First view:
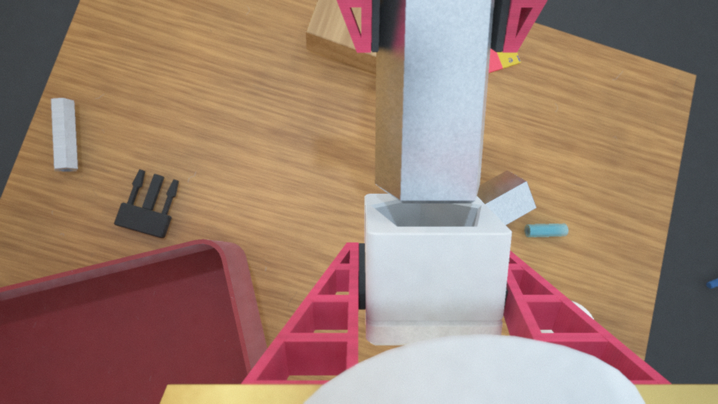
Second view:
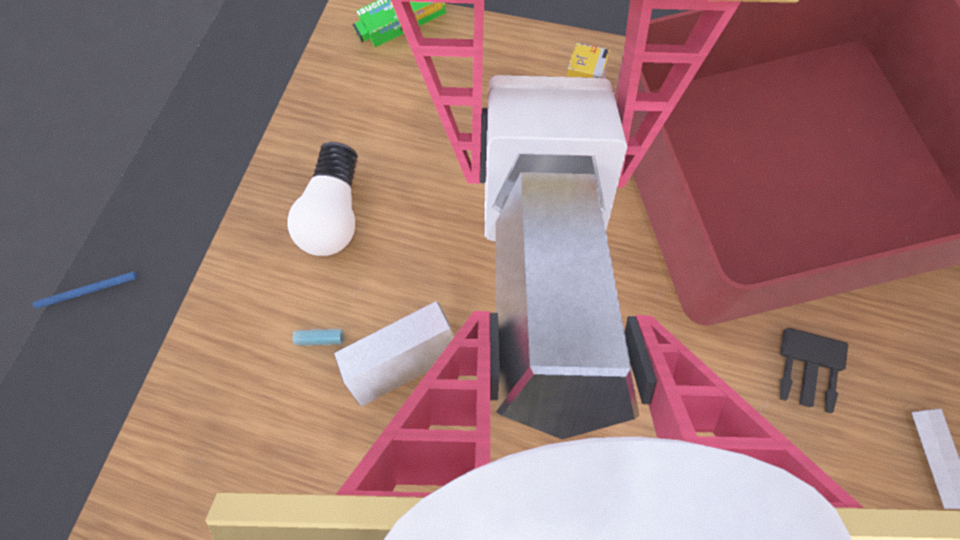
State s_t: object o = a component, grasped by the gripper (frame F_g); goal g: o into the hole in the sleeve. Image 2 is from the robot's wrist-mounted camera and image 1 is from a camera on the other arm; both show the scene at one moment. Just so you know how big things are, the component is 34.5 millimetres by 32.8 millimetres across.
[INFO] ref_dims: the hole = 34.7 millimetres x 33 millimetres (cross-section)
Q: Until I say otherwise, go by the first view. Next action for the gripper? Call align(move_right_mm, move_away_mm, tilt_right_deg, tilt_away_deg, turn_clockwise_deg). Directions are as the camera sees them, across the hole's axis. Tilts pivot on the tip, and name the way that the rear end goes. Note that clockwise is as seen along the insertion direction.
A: align(0.0, 0.0, 0, 0, 0)
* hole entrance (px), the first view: [428, 210]
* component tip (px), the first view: [429, 191]
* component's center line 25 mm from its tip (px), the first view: [433, 111]
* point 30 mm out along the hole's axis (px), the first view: [433, 115]
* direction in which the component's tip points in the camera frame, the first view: [0.00, 0.96, 0.28]
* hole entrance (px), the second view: [550, 195]
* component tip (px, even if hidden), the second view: [551, 208]
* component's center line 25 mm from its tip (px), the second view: [557, 268]
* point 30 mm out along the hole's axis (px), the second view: [557, 264]
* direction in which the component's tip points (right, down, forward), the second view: [0.02, -0.74, 0.67]
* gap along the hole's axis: 0.63 cm
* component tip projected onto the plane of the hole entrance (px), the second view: [550, 195]
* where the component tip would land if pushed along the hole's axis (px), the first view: [428, 210]
